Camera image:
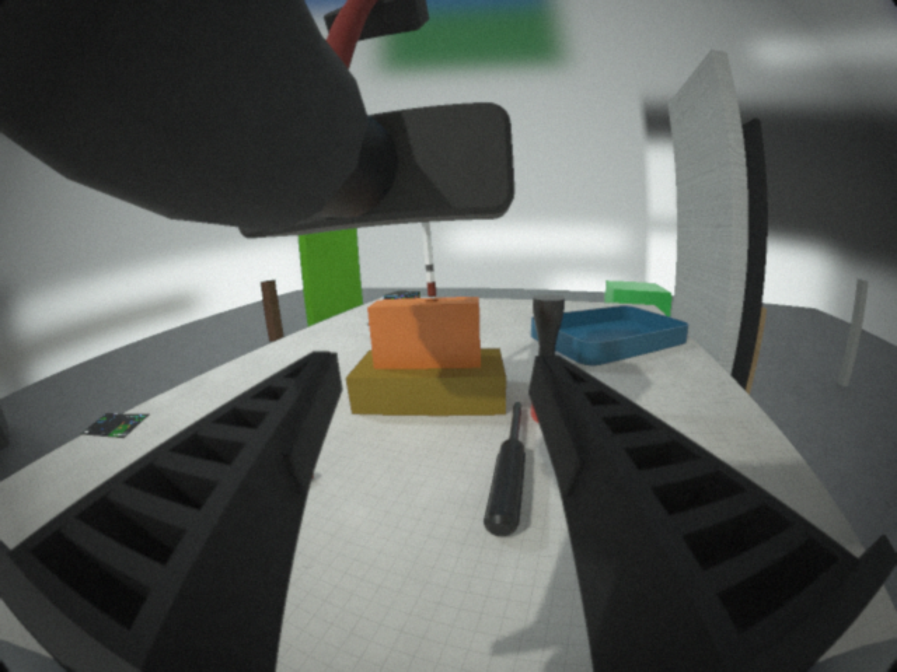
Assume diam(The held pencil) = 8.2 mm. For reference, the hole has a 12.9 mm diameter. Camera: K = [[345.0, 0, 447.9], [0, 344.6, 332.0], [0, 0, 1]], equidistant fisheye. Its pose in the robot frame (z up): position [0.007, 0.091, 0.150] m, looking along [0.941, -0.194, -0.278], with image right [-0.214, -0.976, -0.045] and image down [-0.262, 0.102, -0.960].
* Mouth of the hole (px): [432, 300]
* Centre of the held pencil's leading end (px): [432, 296]
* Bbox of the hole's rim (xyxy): [424, 299, 439, 301]
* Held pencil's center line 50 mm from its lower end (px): [427, 240]
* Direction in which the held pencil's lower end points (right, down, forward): [0.08, 0.96, 0.27]
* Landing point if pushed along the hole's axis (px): [432, 299]
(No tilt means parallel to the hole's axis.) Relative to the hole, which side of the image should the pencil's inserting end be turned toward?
Left
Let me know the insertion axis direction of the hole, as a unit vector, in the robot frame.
[0.00, 0.00, -1.00]
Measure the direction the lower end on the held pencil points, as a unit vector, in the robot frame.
[-0.02, -0.04, -1.00]
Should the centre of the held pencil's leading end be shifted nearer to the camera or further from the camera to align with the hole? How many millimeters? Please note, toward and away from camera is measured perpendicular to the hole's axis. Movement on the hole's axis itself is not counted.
Can't tell exactly from this view: probably between 23 mm nearer and 4 mm further. I'd look again from closer, or from another side.
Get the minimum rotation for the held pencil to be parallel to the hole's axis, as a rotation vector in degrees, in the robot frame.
[2, -1, 0]
